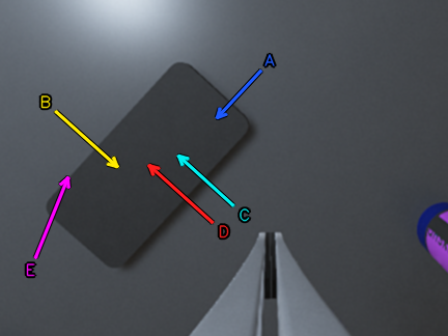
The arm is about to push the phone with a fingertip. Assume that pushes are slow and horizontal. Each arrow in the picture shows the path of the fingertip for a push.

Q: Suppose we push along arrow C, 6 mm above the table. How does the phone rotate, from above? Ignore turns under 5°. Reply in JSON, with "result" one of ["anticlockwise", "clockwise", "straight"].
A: {"result": "anticlockwise"}
